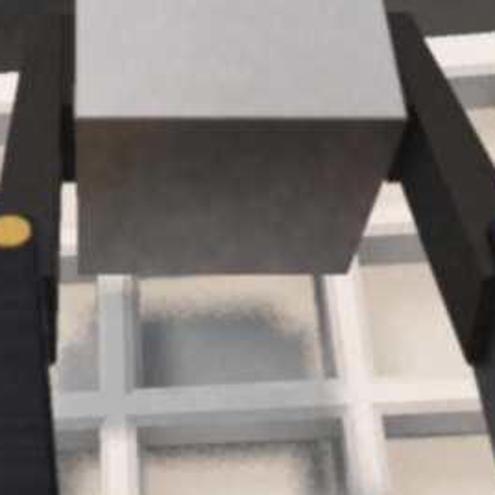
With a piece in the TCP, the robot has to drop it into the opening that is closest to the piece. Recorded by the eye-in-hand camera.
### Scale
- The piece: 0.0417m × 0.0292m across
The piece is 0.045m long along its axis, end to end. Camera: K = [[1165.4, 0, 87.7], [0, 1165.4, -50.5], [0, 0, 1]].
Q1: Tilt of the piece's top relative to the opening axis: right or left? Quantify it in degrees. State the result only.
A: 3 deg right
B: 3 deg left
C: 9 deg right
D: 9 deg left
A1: C

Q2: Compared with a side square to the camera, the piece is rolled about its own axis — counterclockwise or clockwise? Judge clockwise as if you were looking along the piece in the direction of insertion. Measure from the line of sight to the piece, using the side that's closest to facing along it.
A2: Counterclockwise

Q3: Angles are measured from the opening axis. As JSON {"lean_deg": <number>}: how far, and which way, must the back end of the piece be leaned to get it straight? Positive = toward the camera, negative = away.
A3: {"lean_deg": 4}

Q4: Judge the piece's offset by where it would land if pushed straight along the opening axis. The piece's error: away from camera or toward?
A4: Toward the camera.

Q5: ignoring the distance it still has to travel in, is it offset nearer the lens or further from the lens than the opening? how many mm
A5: nearer the lens, 7 mm

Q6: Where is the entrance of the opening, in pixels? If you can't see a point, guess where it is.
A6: (229, 309)

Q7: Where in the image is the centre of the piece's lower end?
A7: (206, 191)

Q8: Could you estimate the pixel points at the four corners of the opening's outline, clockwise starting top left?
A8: (129, 248), (319, 235), (338, 376), (133, 386)

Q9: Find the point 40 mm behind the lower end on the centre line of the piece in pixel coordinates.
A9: (228, 47)

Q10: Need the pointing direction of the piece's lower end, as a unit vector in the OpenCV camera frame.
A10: [0.00, 0.65, 0.76]

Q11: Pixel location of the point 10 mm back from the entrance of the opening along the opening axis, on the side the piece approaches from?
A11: (226, 294)

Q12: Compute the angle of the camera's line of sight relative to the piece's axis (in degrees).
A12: 29 deg

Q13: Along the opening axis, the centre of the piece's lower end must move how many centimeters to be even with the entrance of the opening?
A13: 8.0 cm

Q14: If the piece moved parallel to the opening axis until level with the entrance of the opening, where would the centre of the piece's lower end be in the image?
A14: (231, 342)

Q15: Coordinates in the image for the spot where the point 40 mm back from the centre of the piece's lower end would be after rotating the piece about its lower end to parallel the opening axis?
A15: (185, 70)
